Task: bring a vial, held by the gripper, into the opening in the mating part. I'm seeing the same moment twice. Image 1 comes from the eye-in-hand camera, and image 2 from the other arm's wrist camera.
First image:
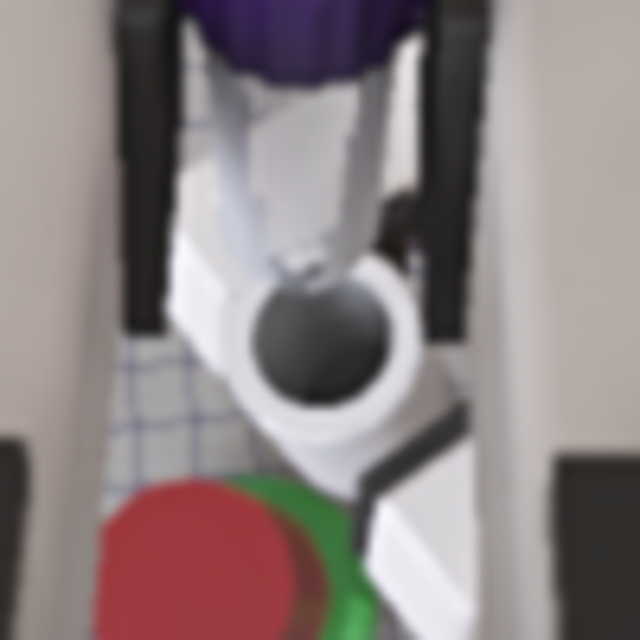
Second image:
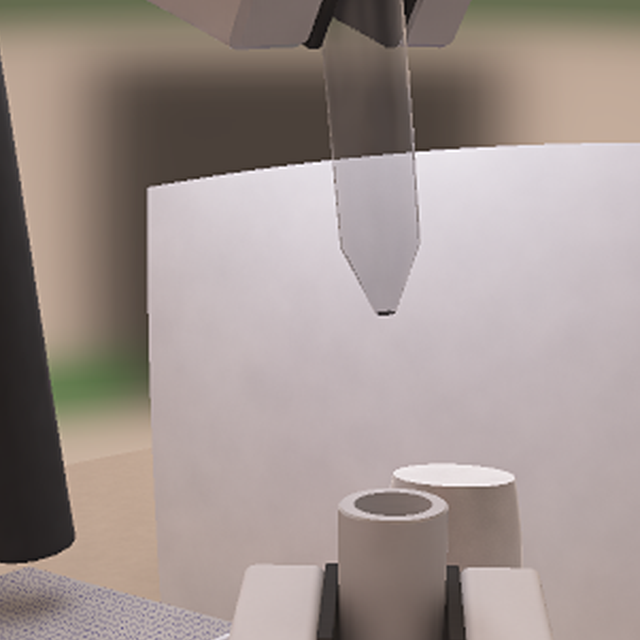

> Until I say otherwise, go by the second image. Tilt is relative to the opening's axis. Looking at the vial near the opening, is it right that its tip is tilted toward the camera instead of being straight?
No
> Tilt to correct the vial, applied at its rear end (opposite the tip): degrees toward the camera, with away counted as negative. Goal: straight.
-8°
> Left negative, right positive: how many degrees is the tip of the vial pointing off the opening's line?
4°
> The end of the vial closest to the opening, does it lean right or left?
It leans right.
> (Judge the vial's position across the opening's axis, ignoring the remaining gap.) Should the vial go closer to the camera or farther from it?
Farther
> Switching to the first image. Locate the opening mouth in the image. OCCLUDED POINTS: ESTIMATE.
(321, 339)
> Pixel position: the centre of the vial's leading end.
(296, 252)
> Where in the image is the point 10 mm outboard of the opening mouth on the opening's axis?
(304, 312)
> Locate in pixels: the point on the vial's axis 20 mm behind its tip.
(298, 169)
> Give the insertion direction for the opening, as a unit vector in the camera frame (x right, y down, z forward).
[0.16, 0.36, 0.92]
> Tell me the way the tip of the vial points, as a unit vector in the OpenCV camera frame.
[0.01, 0.38, 0.93]
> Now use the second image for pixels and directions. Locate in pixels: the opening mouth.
(393, 503)
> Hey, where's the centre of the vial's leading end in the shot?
(385, 313)
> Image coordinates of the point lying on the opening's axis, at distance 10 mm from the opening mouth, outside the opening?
(393, 438)
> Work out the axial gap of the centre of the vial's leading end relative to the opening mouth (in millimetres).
28.7
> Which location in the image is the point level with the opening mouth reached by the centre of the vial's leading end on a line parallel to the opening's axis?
(384, 507)
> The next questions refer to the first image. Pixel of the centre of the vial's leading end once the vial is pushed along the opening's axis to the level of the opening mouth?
(348, 338)
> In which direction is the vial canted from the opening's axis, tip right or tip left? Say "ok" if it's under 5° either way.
Left
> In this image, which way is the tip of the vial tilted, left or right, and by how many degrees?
Left, 9 degrees
